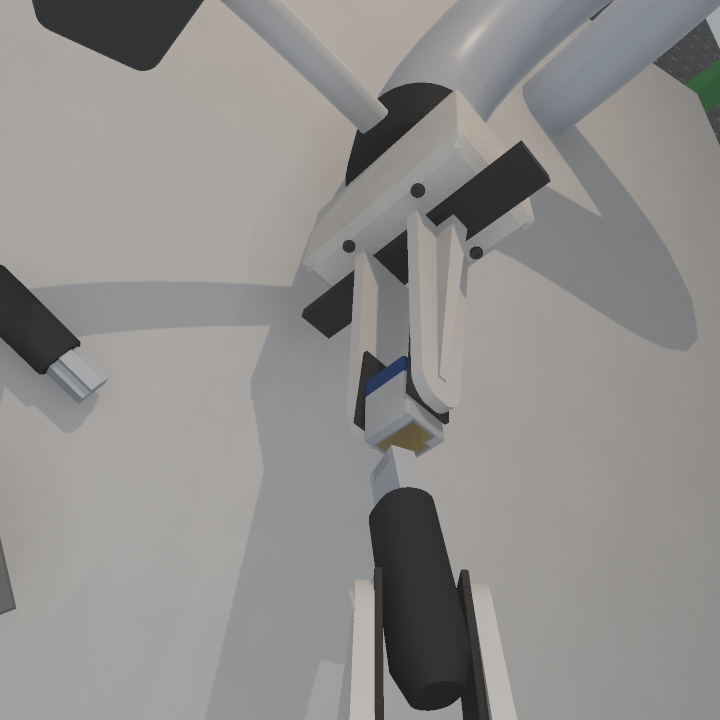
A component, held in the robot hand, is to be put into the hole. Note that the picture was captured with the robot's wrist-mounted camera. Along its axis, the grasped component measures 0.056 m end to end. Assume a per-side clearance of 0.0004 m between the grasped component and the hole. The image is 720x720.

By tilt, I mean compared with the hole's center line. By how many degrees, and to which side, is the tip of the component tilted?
7° to the left

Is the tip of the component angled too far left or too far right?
Too far left

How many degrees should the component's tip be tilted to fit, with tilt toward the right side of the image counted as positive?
7°

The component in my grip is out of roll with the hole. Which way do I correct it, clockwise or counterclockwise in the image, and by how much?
Clockwise, by 19°.

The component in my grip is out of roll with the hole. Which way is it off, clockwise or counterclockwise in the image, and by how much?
Counterclockwise, by 19°.

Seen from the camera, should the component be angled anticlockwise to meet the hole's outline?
No

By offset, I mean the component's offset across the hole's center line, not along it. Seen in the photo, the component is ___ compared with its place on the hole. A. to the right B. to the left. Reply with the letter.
B

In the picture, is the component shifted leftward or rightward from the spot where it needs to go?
It's shifted leftward.

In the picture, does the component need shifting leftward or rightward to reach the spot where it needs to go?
It needs shifting rightward.

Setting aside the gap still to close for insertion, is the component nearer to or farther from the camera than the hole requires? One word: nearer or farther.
farther

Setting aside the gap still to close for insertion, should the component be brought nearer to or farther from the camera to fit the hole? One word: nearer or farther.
nearer

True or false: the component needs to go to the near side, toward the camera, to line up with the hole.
True
